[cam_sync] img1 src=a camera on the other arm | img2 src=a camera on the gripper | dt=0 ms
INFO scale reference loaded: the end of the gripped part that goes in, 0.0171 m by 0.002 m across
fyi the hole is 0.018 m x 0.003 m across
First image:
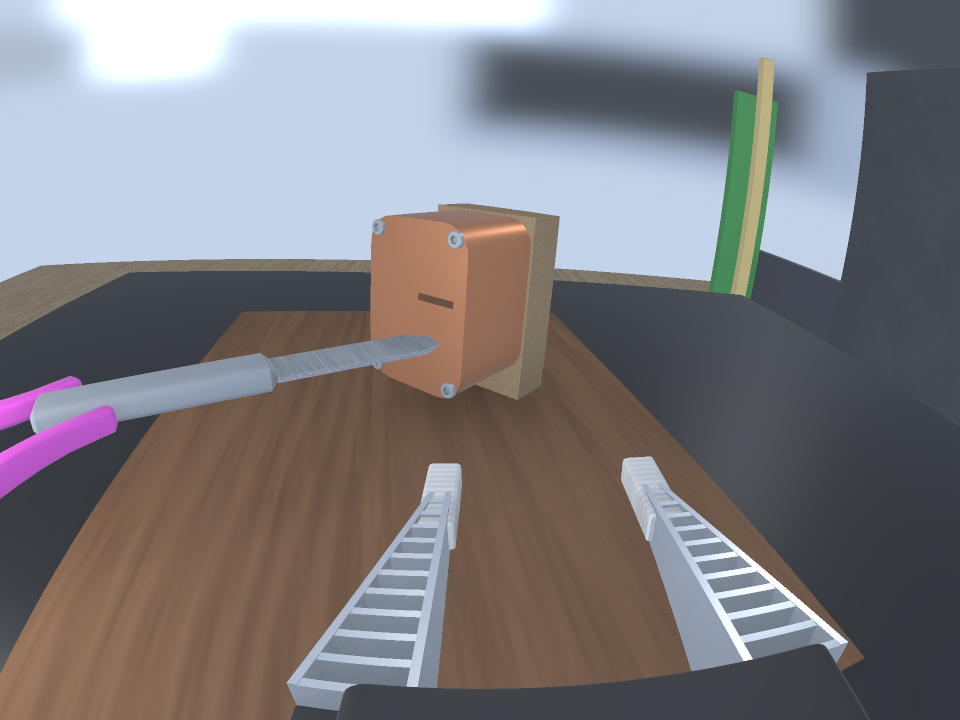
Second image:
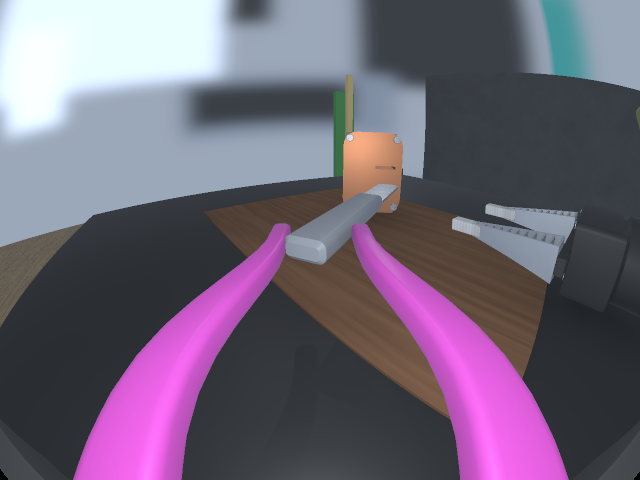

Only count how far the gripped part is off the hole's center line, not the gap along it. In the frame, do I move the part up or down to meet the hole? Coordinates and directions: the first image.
up
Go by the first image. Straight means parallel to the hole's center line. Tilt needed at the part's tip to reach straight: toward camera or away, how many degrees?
Away, 17.0°
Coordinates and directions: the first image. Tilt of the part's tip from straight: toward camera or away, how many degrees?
Toward, 17.0°
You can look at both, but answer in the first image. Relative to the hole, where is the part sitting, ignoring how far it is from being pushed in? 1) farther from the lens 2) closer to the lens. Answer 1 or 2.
1
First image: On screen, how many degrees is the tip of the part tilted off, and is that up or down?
7.9°, down
